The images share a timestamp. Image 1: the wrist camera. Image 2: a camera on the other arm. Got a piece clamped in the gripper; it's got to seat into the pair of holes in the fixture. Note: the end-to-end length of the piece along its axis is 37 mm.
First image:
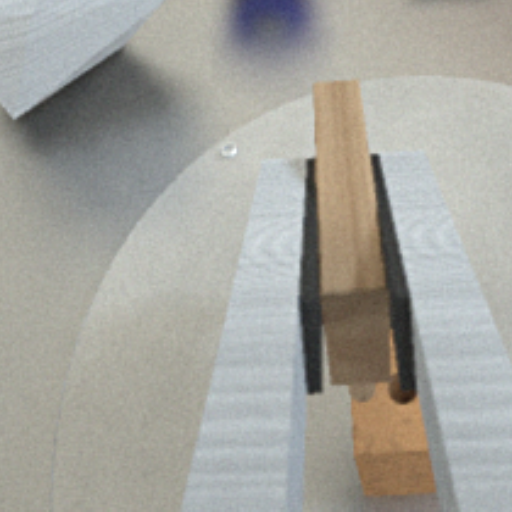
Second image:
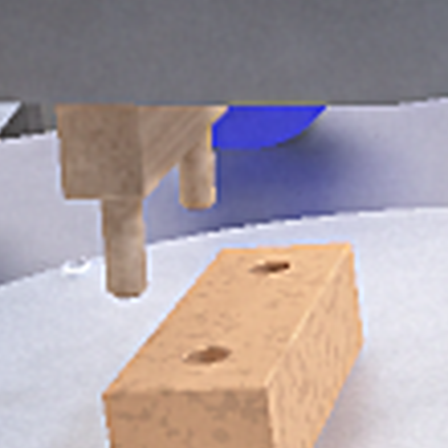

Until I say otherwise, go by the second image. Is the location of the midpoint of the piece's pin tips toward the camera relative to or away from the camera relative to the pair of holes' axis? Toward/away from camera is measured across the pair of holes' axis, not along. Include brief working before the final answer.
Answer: The second image: lower end at [165, 246], pair of holes at [239, 308]
The first image: lower end at [353, 297], pair of holes at [391, 302]
Let g be the gap along the axis, d the offset away from the second image's camera, and s the offset to the right in the second image
s ≈ -8.2 mm
In the second image it looks 9.0 mm out along the axis: 0.95 g + 0.32 d + 0.01 s = 9.0
In the first image it looks 1.7 mm out along the axis: 0.54 g + 0.81 d + 0.22 s = 1.7
Solving: g = 10.4 mm, d = -2.6 mm
Answer: Toward

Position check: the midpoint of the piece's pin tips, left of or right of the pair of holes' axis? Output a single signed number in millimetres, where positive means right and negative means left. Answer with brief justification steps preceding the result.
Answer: Lower end at [165, 246], pair of holes at [239, 308]
Gap along the axis ≈ 10.4 mm
Pushed straight in, it lands at [176, 324]
Its miss has a component of 64.7 px left
Scale that way ≈ 7.87 px/mm
Offset = 64.7 / 7.87 = 8.2 mm
Answer: -8.2

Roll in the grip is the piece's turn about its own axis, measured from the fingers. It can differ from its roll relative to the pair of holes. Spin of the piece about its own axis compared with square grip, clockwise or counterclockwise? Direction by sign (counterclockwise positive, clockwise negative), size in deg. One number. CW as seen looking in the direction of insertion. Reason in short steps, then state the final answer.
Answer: Across its lower end, its midline runs from [148, 245] to [183, 246]
Square in the fingers, that would run from [148, 245] to [183, 246]
So it's rolled about 0°
Answer: 0

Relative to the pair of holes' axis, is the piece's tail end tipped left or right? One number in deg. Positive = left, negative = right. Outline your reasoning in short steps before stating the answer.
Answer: Lower end at [165, 246]
10 mm back along its center line: [160, 170]
If it were straight, that would be at [154, 169]
The difference has a component of 6.0 px right
At about 8.11 px/mm, that's 6.0 / 8.11 = 0.7 mm
Its tail end leans asin(0.7 / 10) = 4° that way, so its lower end points left
Answer: -4

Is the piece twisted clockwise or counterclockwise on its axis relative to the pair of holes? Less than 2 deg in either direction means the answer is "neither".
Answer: neither

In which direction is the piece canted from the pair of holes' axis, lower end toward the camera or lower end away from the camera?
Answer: Away

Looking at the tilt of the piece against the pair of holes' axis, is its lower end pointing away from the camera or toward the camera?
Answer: Away
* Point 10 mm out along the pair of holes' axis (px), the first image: [386, 271]
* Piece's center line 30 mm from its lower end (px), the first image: [345, 192]
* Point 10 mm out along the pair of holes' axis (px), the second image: [229, 233]
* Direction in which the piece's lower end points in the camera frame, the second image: [0.03, 0.97, 0.23]
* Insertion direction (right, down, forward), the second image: [0.12, 0.97, 0.20]
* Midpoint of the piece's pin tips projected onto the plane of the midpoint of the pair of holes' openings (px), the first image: [360, 329]

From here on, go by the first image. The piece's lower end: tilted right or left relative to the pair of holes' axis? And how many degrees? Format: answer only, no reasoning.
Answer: Left, 5 deg
